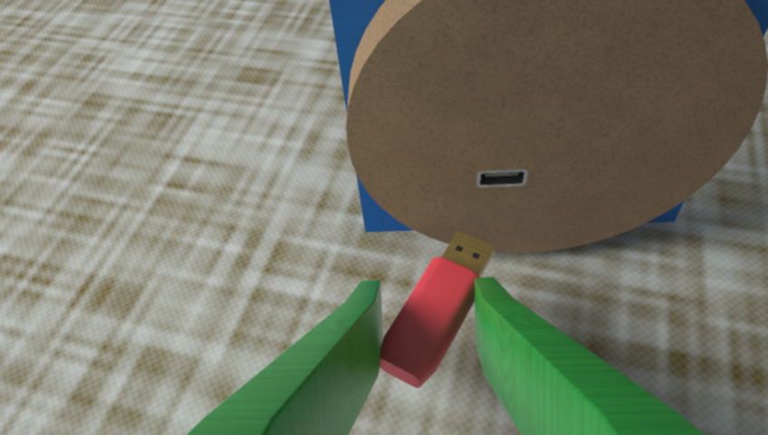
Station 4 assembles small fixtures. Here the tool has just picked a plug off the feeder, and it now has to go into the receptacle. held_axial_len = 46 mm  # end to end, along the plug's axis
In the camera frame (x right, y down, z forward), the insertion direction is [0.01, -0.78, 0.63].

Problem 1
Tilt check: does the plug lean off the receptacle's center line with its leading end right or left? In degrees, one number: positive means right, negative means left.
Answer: +30

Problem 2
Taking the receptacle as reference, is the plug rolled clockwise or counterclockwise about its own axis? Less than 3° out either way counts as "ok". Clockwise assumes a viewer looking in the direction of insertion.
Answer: ok

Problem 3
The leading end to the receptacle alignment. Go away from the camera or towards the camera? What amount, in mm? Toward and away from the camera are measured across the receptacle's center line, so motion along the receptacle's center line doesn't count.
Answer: 9.6 mm towards

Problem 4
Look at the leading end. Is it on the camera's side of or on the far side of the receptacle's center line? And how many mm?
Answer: 9.6 mm to the far side

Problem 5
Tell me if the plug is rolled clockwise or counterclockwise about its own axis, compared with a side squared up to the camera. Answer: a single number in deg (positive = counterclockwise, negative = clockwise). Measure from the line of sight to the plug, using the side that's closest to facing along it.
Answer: +14

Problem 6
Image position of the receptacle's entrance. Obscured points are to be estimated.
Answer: x=501, y=178

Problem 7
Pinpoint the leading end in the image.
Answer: x=476, y=241

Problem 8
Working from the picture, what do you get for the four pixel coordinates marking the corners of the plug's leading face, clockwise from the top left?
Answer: x=457, y=229, x=495, y=245, x=494, y=253, x=457, y=238

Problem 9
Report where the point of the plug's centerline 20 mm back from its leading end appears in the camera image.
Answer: x=444, y=294

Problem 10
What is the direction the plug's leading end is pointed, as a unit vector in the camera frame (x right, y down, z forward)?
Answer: [0.51, -0.72, 0.48]

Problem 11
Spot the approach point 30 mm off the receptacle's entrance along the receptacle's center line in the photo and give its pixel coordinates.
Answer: x=514, y=262

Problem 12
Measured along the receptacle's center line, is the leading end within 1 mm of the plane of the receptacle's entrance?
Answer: No

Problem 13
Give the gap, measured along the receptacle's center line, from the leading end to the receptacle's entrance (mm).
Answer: 14.9

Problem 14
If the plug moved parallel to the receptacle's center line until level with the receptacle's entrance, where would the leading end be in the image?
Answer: x=472, y=203
